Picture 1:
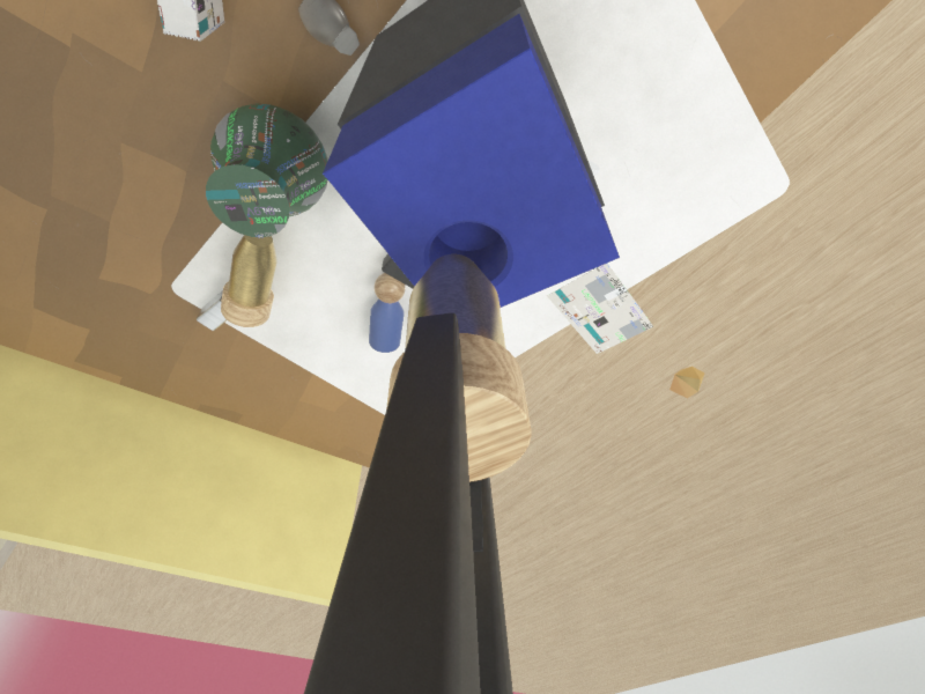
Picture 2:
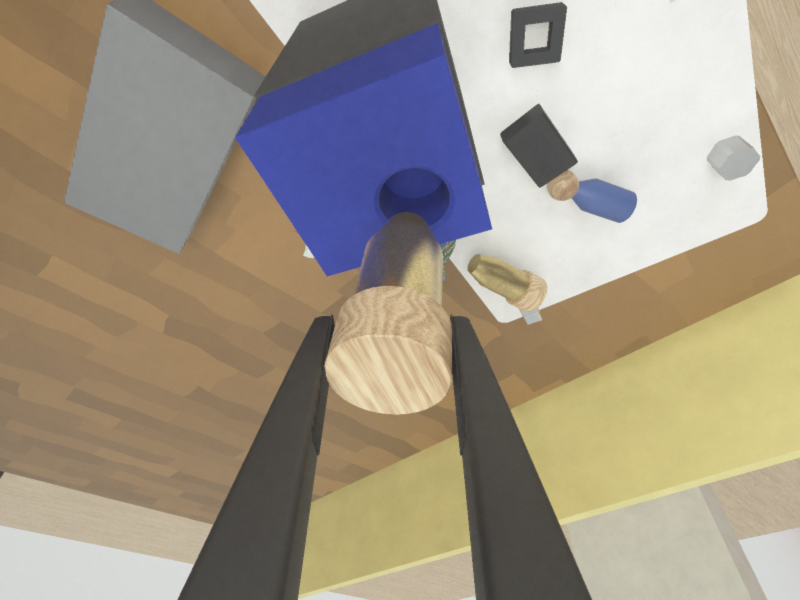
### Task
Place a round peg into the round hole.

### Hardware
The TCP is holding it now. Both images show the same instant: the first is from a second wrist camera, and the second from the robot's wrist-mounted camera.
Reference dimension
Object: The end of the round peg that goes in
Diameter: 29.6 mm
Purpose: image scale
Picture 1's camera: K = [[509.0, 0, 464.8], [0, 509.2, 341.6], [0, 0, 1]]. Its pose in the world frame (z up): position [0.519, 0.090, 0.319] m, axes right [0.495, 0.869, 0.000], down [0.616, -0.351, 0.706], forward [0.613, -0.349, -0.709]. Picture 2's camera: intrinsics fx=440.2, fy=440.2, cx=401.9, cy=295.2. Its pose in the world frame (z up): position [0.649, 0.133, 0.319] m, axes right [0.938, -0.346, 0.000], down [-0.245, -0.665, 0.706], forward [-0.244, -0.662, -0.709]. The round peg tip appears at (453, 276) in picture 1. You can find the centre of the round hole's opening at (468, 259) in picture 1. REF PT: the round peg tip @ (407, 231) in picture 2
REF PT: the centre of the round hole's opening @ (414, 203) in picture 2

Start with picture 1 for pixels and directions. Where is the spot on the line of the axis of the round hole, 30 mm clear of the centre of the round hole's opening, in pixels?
(468, 312)
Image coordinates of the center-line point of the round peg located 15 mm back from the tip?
(454, 301)
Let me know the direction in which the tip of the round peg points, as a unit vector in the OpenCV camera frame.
[-0.03, -0.64, 0.77]
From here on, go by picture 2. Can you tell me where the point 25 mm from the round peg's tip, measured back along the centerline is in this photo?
(402, 270)
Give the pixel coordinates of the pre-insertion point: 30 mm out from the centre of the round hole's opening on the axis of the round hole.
(415, 248)
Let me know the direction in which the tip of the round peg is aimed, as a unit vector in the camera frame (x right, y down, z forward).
[0.08, -0.67, 0.74]
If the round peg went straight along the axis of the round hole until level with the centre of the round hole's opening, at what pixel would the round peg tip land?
(406, 212)
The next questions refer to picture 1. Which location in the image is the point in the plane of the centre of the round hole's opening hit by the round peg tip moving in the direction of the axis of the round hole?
(454, 254)
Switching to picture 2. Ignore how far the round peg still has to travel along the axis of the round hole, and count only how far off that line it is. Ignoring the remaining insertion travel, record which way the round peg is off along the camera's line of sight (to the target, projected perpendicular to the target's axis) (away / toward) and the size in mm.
Away, 4.8 mm
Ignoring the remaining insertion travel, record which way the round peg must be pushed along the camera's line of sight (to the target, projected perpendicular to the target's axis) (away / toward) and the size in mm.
Toward, 4.8 mm
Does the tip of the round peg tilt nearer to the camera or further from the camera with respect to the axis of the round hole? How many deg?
3 deg further
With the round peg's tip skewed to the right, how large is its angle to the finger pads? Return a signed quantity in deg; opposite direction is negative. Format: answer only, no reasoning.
5
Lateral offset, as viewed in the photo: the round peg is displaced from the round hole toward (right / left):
Left
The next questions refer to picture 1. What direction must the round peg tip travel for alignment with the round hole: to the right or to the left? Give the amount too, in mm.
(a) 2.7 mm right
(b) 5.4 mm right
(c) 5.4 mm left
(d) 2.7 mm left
b
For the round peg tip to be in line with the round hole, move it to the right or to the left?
right
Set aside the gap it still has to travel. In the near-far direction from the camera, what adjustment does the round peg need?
Move it farther from the camera.
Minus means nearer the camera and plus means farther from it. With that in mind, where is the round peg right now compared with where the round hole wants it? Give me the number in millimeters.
-2.2 mm
